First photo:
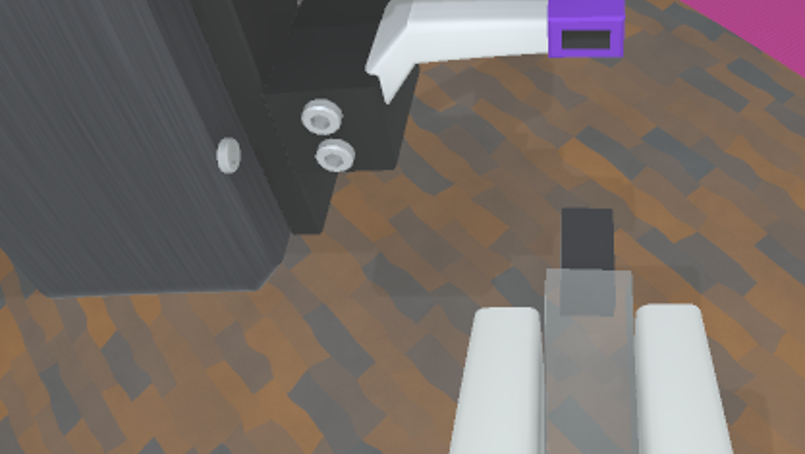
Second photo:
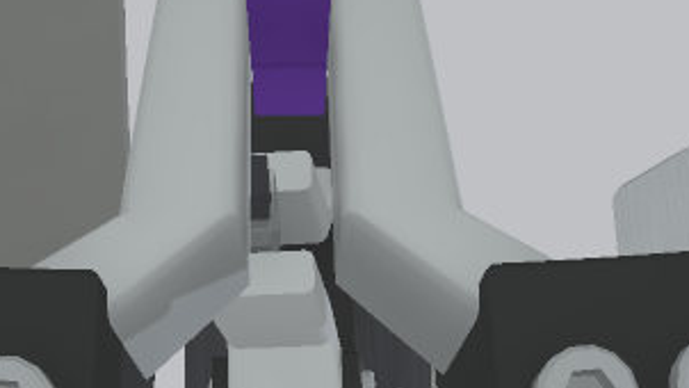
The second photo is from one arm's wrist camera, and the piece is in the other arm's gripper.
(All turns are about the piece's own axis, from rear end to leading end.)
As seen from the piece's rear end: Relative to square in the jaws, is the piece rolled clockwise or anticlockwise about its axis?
Clockwise
